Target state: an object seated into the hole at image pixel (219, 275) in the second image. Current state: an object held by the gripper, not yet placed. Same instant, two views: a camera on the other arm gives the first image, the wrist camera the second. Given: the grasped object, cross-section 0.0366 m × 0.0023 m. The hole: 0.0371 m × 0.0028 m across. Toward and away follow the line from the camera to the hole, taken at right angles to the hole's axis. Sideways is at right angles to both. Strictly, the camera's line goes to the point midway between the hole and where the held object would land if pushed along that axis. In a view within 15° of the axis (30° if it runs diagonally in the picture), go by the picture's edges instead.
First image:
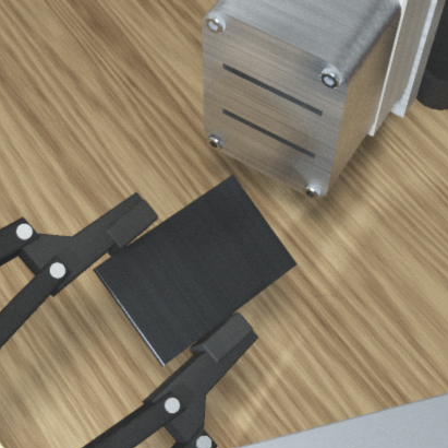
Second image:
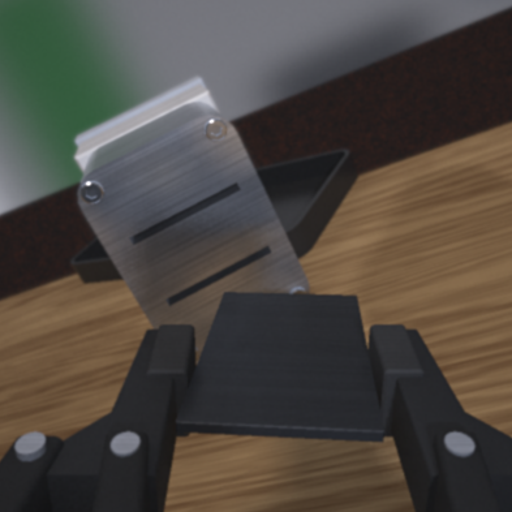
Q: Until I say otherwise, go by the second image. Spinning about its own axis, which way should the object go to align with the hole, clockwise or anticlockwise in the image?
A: It should go anticlockwise.

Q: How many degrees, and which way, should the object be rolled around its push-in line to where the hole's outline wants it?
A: 24° counterclockwise.

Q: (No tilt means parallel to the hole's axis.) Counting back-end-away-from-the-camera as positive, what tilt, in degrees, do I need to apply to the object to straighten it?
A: 10 degrees

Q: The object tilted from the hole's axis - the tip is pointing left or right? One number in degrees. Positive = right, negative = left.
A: +15

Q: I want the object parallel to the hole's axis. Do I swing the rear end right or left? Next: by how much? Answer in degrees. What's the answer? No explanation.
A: 15° right
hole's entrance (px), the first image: (268,133)
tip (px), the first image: (264,220)
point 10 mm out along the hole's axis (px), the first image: (253,153)
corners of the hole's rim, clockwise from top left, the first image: (222,107), (315,154), (314,159), (222,112)
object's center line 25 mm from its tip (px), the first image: (209,258)
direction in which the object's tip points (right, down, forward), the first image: [0.74, -0.53, 0.42]
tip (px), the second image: (289,297)
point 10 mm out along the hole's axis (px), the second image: (223,288)
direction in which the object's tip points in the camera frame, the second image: [0.09, -0.22, 0.97]
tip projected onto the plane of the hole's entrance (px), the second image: (265,257)
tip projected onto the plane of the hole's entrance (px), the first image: (308,157)
